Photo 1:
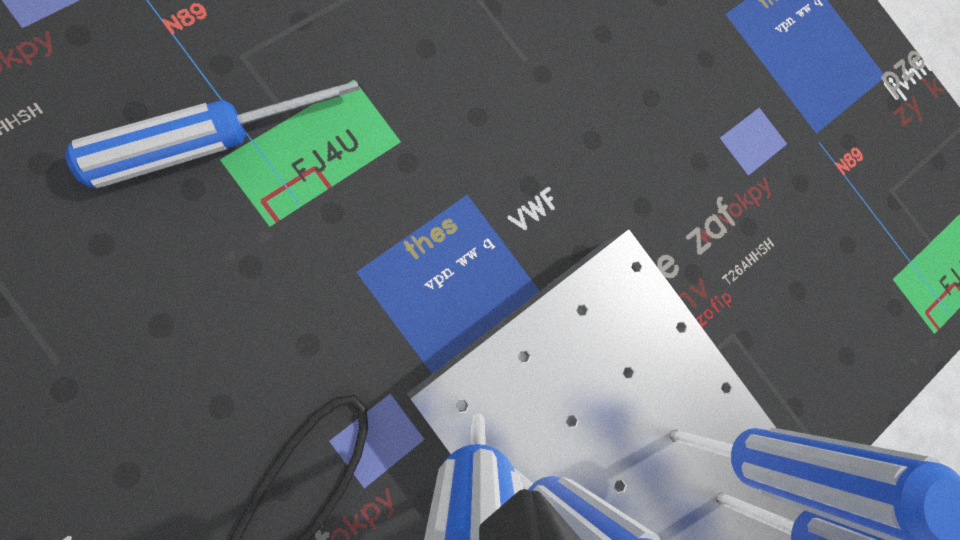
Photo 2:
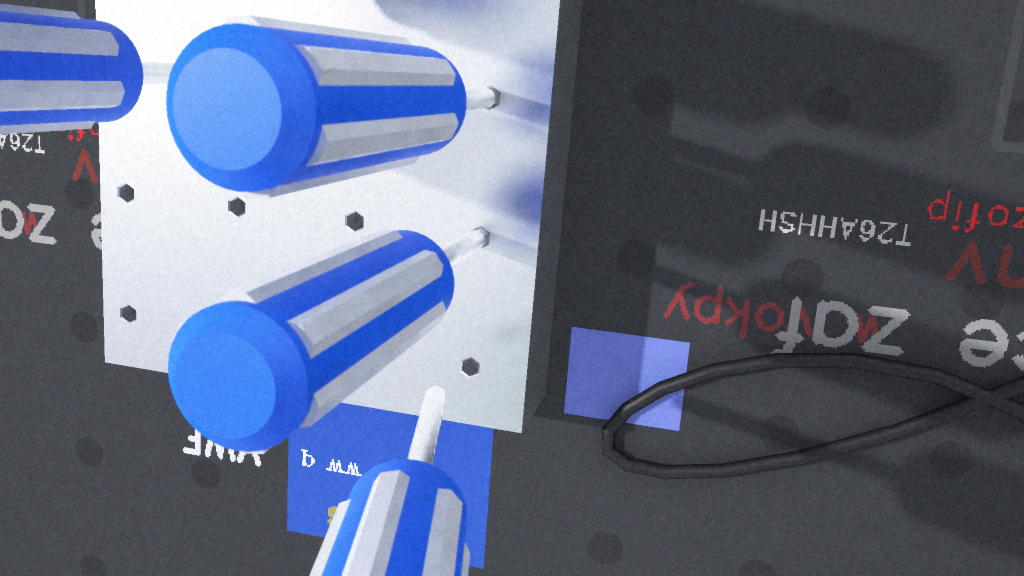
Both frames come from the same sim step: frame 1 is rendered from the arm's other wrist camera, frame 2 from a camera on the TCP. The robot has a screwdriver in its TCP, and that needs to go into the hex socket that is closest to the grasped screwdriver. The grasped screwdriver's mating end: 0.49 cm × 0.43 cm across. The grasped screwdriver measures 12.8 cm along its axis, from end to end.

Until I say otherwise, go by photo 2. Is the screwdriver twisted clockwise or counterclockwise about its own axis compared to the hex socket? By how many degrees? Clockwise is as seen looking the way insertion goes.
Counterclockwise, 5°
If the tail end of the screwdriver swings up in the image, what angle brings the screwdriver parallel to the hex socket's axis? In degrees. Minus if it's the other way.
0
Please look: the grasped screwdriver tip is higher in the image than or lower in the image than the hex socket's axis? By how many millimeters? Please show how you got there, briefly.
Leading end at (435, 394), hex socket at (469, 367)
Gap along the axis ≈ 29.9 mm
Pushed straight in, it lands at (471, 358)
Its miss has a component of 9.0 px up in the image
Scale that way ≈ 3.61 px/mm
Offset = 9.0 / 3.61 = 2.5 mm
=> Higher, 2.5 mm
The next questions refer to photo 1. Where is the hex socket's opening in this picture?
(462, 406)
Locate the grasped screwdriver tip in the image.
(478, 419)
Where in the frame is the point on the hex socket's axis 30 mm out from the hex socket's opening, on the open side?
(474, 413)
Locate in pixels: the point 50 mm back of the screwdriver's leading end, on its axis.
(477, 468)
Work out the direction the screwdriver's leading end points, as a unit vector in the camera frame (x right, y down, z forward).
[0.00, 0.00, 1.00]
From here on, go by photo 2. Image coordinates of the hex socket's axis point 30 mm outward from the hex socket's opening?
(434, 405)
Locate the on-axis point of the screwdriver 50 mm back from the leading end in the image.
(413, 488)
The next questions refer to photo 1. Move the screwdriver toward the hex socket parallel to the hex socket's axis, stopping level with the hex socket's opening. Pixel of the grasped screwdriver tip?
(465, 411)
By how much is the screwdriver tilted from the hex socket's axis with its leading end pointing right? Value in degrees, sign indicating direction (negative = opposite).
+10
